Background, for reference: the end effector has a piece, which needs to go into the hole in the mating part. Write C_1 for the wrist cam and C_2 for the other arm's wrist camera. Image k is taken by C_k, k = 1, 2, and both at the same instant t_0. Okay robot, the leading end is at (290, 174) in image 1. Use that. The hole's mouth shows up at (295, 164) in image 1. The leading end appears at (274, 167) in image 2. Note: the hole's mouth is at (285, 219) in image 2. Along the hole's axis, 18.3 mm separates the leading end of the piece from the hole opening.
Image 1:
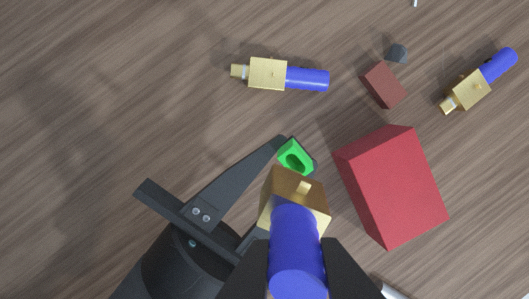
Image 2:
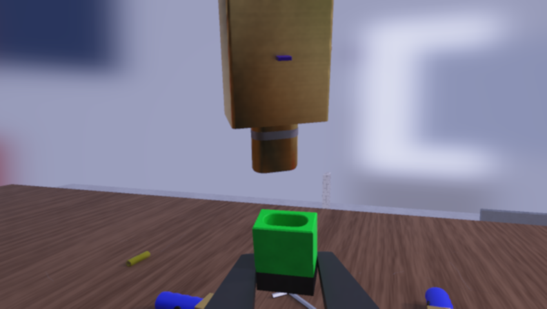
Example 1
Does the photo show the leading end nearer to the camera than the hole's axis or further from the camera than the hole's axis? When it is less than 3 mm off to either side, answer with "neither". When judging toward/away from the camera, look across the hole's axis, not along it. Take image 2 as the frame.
neither
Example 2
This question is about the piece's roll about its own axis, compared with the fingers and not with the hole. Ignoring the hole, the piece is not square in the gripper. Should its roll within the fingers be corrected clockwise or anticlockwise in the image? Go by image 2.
Anticlockwise
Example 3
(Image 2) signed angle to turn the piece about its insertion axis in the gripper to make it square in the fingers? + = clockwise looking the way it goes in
-27°
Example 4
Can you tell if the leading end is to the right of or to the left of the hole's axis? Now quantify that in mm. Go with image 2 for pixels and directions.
Left, 3 mm
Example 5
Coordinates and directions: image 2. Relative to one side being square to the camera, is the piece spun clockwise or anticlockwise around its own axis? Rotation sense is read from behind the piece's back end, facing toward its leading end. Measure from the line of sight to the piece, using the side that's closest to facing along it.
Anticlockwise
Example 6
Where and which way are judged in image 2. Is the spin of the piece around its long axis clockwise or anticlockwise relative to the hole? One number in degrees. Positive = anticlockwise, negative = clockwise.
26
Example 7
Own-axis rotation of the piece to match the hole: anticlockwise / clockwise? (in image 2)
Clockwise
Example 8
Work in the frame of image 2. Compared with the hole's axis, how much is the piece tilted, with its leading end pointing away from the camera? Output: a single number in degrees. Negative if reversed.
0
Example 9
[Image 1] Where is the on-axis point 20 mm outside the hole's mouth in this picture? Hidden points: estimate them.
(295, 177)
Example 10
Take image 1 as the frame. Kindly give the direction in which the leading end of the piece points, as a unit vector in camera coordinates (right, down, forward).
[0.04, -0.34, 0.94]
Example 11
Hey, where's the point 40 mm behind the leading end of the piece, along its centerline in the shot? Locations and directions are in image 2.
(273, 25)
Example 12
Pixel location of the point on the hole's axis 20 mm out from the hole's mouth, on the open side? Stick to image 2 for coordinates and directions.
(283, 161)
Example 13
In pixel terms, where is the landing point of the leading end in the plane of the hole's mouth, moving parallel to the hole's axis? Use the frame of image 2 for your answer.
(277, 221)
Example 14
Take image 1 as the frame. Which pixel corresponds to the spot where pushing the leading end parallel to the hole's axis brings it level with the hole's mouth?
(290, 162)
